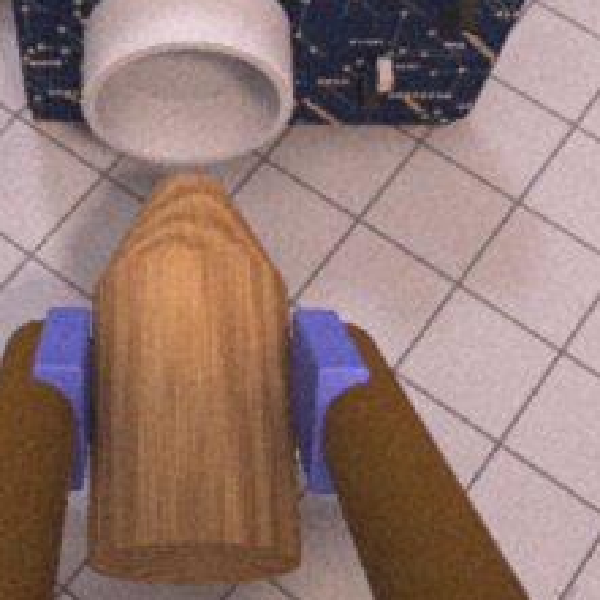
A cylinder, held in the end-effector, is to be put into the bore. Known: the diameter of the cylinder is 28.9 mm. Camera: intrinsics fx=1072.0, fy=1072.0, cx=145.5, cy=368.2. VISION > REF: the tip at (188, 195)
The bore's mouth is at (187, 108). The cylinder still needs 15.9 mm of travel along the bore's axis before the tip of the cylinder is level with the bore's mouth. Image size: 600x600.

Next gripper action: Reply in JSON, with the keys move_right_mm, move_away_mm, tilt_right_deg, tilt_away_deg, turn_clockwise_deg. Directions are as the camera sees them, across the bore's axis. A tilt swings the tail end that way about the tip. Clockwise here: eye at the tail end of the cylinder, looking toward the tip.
{"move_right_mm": 0.0, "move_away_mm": 0.0, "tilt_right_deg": 0, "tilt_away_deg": 0, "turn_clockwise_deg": 0}

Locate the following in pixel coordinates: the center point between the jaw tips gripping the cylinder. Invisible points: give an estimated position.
(190, 363)

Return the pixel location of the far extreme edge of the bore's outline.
(188, 159)

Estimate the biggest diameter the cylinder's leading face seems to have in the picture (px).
75 px

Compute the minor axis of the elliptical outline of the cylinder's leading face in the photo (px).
39 px

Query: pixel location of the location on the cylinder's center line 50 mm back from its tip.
(192, 511)

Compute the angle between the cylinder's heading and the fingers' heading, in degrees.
47°

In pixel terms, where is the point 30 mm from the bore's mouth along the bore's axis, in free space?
(189, 277)

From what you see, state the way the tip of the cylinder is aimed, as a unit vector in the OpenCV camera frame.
[0.00, -0.93, 0.37]

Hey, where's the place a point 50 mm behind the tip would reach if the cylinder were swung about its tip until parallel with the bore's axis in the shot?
(192, 512)

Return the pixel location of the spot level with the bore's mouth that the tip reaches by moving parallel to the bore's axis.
(187, 108)
